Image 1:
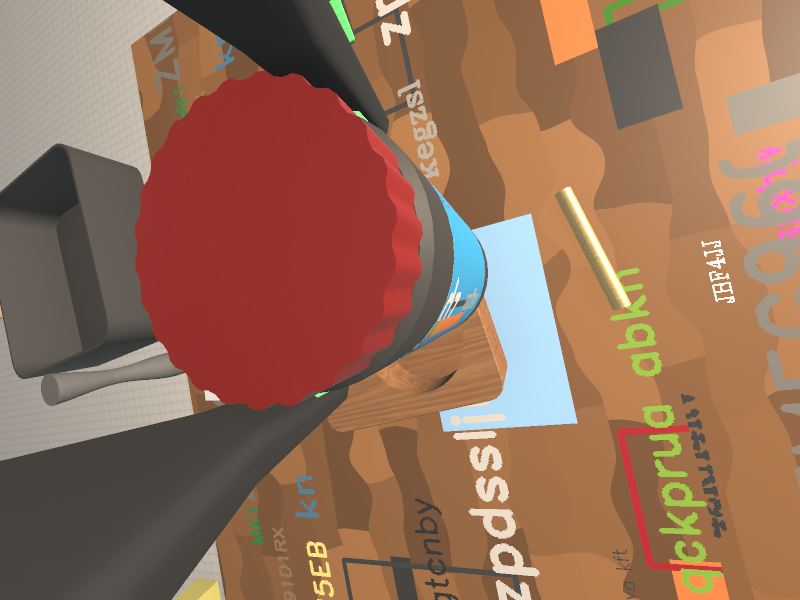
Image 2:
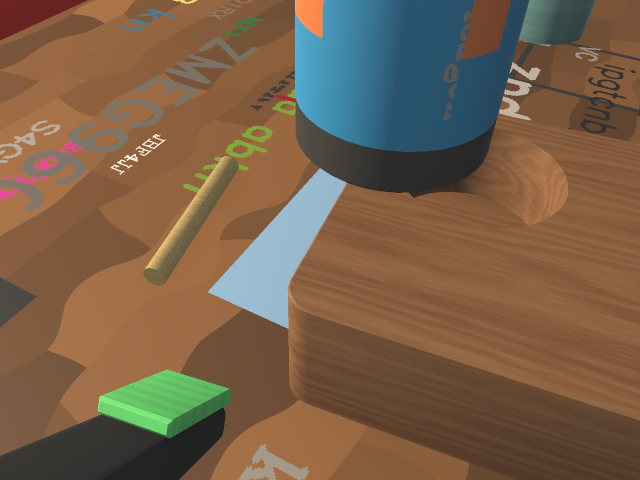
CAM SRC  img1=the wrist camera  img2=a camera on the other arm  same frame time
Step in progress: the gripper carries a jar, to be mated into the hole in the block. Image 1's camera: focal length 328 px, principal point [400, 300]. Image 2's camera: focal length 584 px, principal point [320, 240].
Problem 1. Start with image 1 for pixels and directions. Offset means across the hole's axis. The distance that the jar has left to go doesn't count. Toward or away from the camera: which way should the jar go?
Away from the camera
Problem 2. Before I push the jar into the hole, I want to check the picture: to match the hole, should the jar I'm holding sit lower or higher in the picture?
lower
